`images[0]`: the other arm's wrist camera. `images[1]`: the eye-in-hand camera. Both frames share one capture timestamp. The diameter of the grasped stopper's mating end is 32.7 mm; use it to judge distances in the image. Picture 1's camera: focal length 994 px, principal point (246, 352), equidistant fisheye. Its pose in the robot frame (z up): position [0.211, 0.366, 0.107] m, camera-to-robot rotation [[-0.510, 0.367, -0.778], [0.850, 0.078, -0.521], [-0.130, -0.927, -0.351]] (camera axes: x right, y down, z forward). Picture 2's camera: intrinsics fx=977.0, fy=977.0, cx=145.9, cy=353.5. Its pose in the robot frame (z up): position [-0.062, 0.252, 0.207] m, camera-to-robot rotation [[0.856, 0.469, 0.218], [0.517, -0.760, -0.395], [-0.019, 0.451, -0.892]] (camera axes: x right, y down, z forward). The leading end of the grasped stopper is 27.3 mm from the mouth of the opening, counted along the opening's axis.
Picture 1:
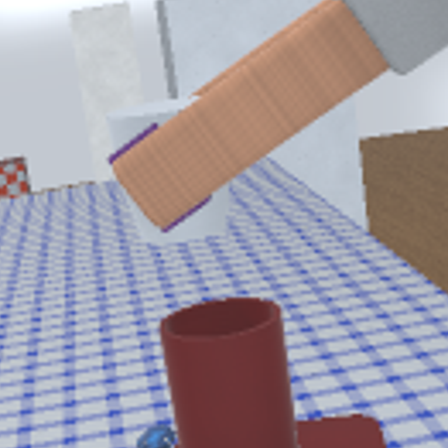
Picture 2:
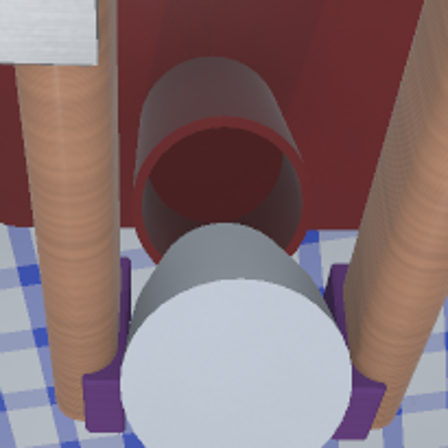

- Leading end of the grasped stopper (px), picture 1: (184, 231)
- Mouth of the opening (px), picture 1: (219, 317)
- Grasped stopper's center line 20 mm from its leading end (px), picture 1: (174, 165)
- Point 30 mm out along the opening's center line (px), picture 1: (205, 220)
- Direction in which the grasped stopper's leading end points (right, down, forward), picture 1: [0.13, 0.93, 0.35]
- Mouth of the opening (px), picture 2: (221, 206)
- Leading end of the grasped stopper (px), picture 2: (223, 288)
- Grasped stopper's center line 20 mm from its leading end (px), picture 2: (229, 335)
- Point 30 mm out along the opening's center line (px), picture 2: (230, 260)
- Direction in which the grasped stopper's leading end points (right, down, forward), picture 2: [0.02, -0.45, 0.89]
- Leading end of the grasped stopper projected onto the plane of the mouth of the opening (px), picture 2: (216, 237)
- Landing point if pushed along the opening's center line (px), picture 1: (198, 319)

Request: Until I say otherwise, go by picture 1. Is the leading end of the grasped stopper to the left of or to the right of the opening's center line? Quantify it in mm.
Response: Left, 6.5 mm

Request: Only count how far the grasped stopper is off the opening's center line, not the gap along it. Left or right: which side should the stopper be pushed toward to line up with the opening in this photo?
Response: right

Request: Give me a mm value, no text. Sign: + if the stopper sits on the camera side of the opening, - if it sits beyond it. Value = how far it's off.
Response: -1.5
